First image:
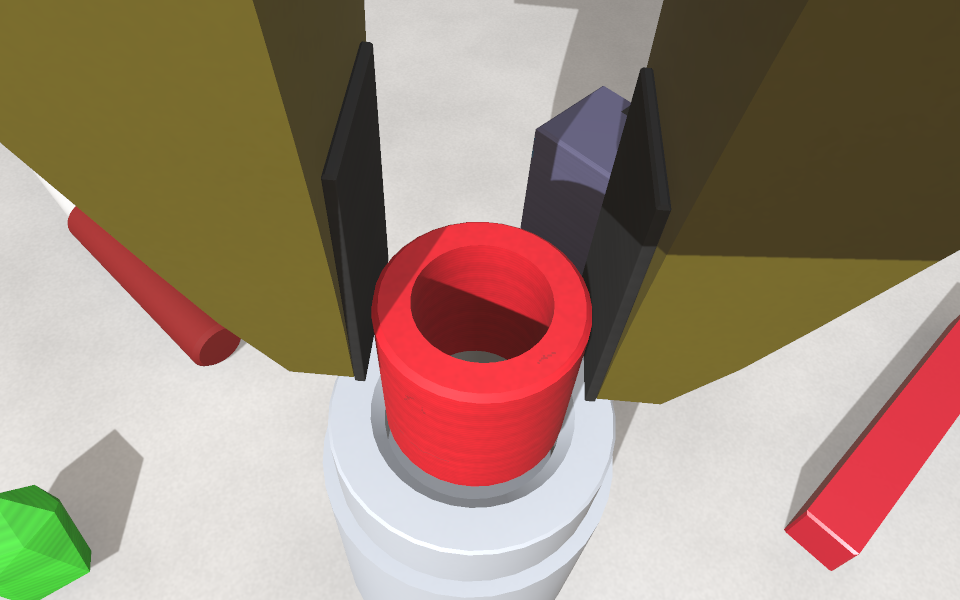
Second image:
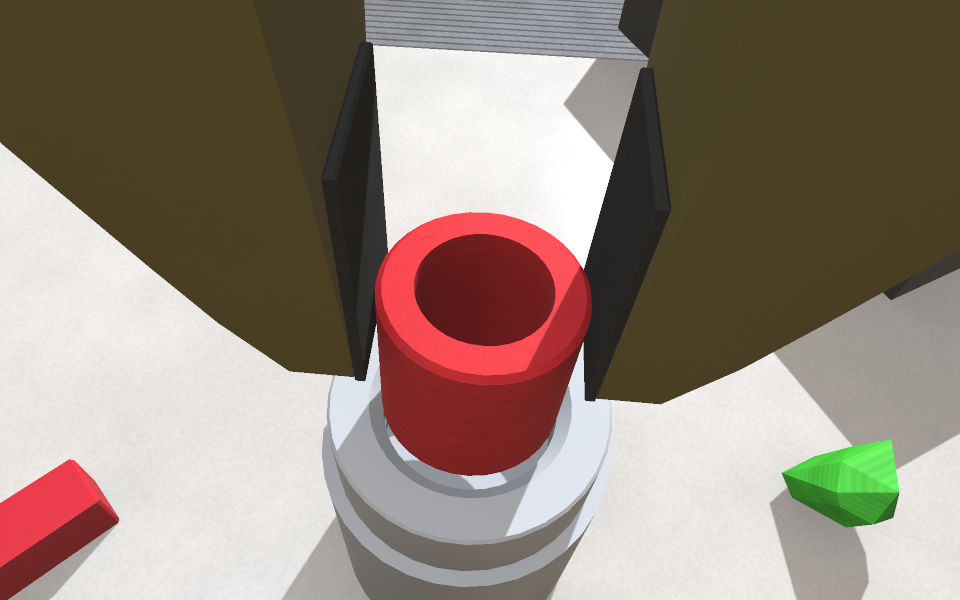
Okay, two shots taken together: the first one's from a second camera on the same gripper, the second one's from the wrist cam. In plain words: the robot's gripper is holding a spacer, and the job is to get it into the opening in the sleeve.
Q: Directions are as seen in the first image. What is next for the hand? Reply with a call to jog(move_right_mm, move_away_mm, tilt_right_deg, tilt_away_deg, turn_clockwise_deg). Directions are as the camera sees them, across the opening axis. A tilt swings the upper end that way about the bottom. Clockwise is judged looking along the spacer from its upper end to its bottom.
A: jog(-0.1, 0.0, 1, 1, 0)
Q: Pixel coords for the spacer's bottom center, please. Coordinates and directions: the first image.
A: (475, 400)
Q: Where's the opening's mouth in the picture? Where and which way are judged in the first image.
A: (473, 407)
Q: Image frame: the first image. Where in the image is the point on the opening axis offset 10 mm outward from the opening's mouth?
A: (477, 369)
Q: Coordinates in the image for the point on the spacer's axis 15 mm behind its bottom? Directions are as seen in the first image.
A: (479, 339)
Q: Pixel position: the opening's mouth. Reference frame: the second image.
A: (471, 399)
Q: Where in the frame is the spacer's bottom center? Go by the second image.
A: (471, 392)
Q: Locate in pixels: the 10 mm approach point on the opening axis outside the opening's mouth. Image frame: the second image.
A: (475, 361)
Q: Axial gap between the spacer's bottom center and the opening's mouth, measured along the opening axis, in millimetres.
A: 2.1 mm
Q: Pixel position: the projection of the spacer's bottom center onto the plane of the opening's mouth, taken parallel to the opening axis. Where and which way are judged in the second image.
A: (470, 399)
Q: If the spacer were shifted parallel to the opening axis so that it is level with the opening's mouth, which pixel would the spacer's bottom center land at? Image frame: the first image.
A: (474, 407)
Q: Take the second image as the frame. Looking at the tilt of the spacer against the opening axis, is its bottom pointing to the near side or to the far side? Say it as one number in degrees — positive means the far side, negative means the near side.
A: -1.2
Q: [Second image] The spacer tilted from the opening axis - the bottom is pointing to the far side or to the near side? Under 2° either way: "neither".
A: neither
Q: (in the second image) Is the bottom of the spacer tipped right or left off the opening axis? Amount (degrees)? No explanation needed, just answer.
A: 1.0° left
